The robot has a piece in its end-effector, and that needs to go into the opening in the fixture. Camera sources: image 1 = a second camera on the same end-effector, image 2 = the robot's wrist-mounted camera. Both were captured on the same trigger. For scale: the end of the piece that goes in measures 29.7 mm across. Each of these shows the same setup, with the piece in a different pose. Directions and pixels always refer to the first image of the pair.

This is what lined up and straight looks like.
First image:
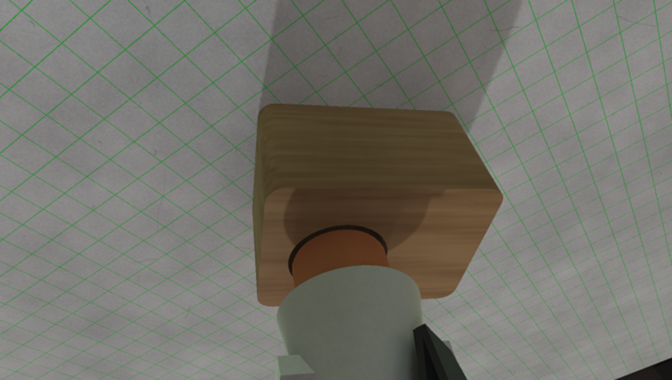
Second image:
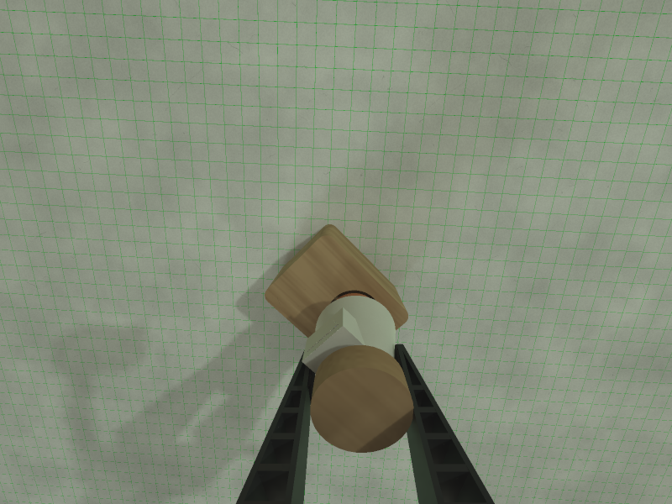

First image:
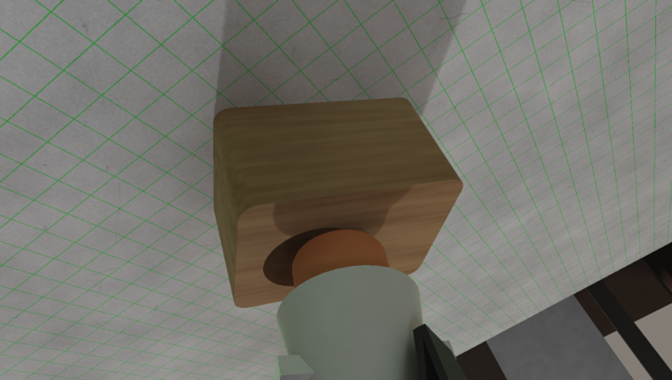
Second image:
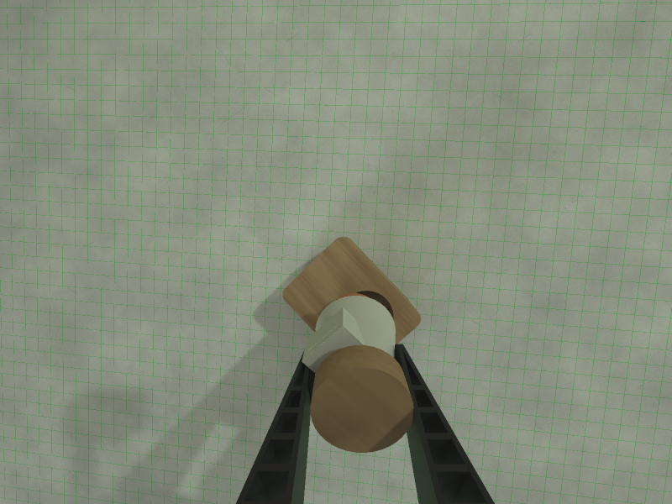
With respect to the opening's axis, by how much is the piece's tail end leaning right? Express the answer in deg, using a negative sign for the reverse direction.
-8
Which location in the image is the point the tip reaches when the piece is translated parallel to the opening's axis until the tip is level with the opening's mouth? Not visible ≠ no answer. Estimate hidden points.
(333, 247)

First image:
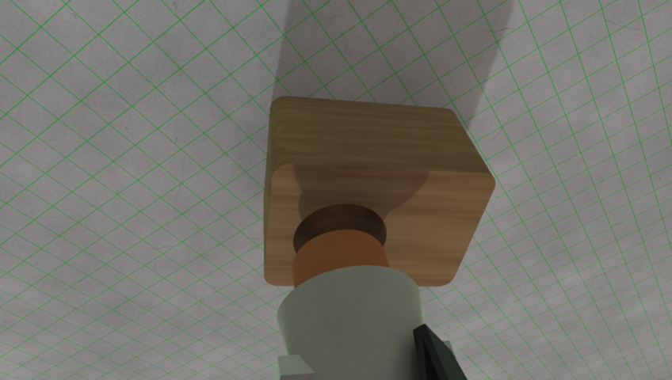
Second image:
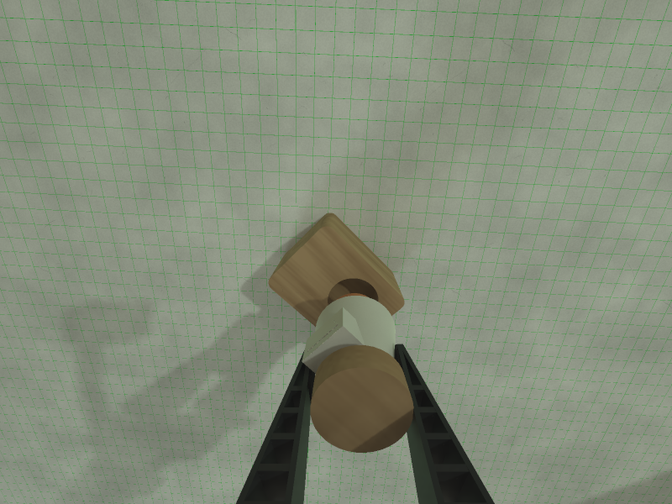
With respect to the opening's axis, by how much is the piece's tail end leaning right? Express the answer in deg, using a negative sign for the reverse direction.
2
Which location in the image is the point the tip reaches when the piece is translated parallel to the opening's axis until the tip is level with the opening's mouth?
(334, 235)

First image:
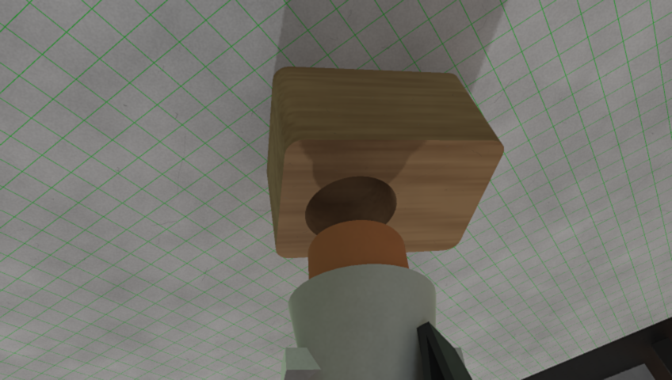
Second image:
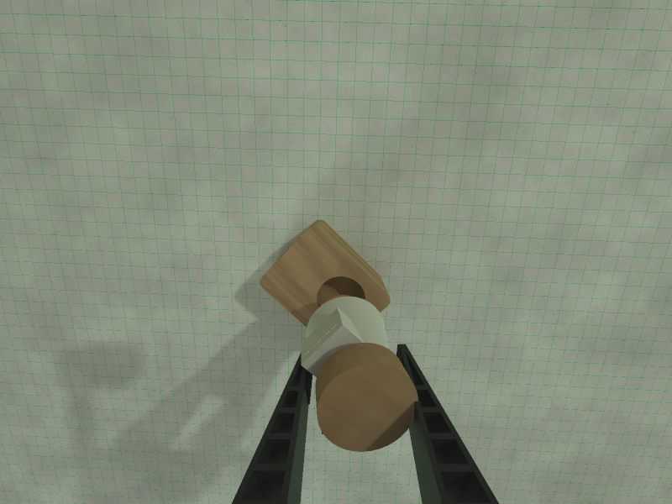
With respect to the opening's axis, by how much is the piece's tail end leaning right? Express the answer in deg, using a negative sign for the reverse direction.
-7
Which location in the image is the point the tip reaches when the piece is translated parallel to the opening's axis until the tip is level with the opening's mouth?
(344, 205)

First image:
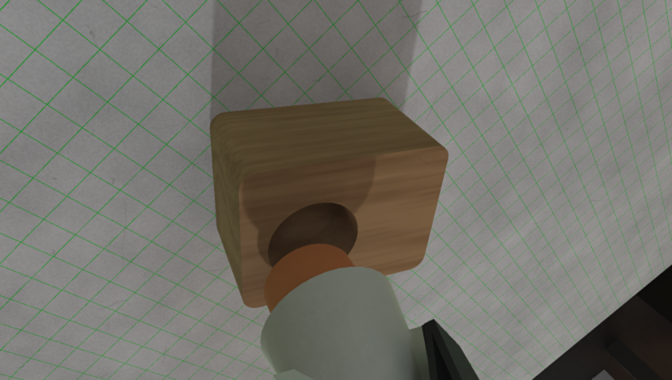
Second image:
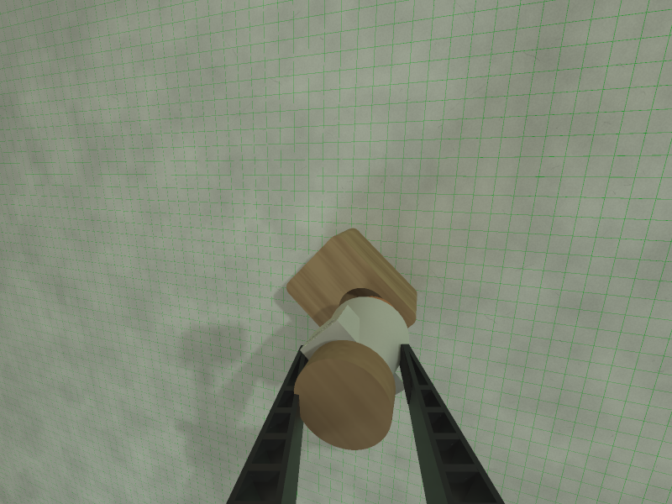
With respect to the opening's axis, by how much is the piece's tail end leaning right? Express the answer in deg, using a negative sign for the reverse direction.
0
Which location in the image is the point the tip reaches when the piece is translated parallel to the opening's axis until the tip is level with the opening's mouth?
(297, 260)
